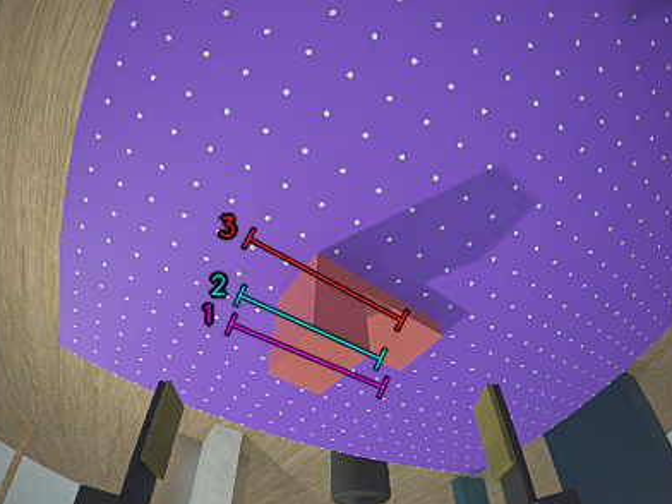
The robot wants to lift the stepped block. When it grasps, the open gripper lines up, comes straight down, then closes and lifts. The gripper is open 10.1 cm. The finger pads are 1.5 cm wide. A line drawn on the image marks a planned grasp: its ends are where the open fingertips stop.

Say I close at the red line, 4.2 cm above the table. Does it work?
No.
